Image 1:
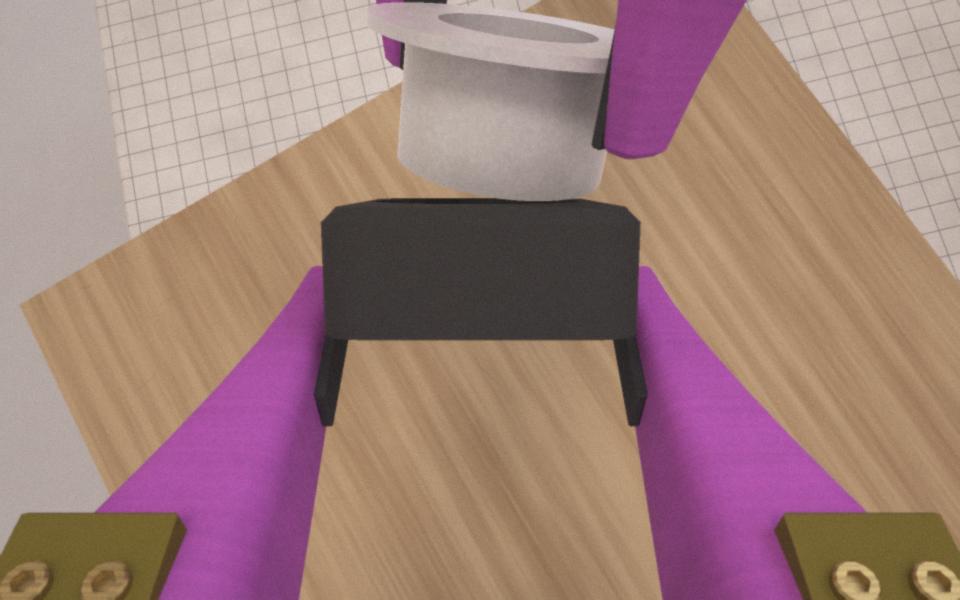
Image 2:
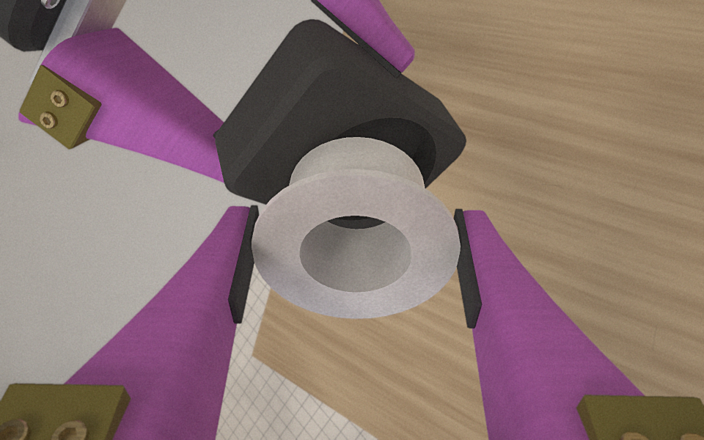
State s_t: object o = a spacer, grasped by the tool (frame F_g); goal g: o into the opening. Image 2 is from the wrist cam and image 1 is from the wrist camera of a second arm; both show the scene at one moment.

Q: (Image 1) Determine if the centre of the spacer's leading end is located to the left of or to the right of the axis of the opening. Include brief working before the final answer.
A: Leading end at (499, 163), opening at (477, 200)
Gap along the axis ≈ 6.7 mm
Pushed straight in, it lands at (499, 201)
Its miss has a component of 22.1 px to the right
Scale that way ≈ 5.41 px/mm
Offset = 22.1 / 5.41 = 4.1 mm
Answer: right
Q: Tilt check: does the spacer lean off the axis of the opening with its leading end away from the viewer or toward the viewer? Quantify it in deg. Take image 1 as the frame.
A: 18° away
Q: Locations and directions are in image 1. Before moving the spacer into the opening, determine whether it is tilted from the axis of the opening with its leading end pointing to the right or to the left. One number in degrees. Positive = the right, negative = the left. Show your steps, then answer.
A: Leading end at (499, 163)
20 mm back along its center line: (515, 47)
If it were straight, that would be at (499, 46)
The difference has a component of 15.0 px to the right
At about 5.88 px/mm, that's 15.0 / 5.88 = 2.6 mm
Its rear end leans asin(2.6 / 20) = 7° that way, so its leading end points to the left
Answer: -7
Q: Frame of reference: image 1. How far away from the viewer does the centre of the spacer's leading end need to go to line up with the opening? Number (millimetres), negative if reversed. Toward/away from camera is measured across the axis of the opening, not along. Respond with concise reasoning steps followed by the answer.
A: Image 1: leading end at (499, 163), opening at (477, 200)
Image 2: leading end at (356, 193), opening at (372, 173)
Let g be the gap along the axis, d the offset away from image 1's camera, and s the offset to the right in image 1
s ≈ 4.1 mm
In image 1 it looks 6.5 mm out along the axis: 1.0 g + 0.03 d = 6.5
In image 2 it looks 2.9 mm out along the axis: 0.75 g + 0.59 d + 0.31 s = 2.9
Solving: g = 6.7 mm, d = -5.7 mm
Answer: 5.7
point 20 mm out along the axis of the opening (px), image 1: (477, 91)
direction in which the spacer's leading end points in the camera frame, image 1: [-0.12, 0.87, 0.47]
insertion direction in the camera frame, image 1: [0.00, 0.99, 0.17]
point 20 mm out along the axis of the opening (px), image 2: (398, 225)
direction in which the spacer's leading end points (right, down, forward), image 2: [0.02, -0.69, 0.73]
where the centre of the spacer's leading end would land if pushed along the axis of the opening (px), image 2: (349, 176)
